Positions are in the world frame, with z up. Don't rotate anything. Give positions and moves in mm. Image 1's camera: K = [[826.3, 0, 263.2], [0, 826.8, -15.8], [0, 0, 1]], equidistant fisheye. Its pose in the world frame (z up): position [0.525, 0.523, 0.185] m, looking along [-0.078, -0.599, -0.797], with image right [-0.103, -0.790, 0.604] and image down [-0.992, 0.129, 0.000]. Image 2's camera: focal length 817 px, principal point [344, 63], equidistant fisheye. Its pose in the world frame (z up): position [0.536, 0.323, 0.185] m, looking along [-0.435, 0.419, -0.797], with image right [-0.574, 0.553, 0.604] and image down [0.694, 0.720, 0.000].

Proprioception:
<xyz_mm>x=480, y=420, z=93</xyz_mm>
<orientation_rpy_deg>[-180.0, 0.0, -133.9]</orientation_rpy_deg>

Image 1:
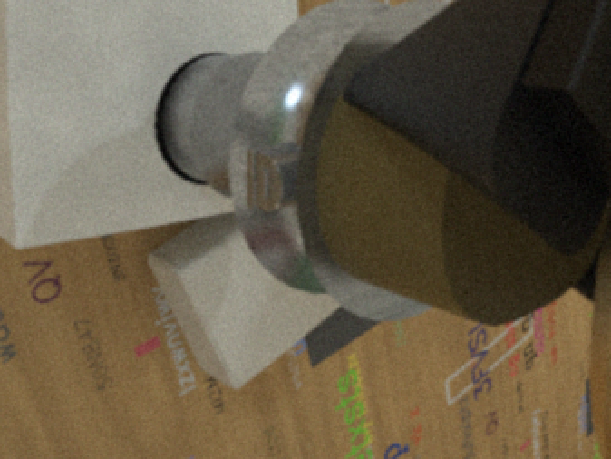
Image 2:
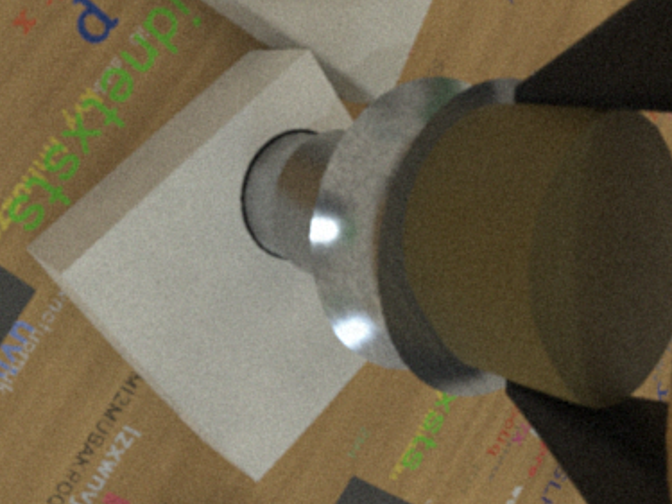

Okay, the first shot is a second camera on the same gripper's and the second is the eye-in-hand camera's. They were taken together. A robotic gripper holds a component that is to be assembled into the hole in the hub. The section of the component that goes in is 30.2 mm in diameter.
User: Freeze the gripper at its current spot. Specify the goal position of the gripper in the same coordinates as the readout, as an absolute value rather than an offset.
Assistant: x=480, y=420, z=93
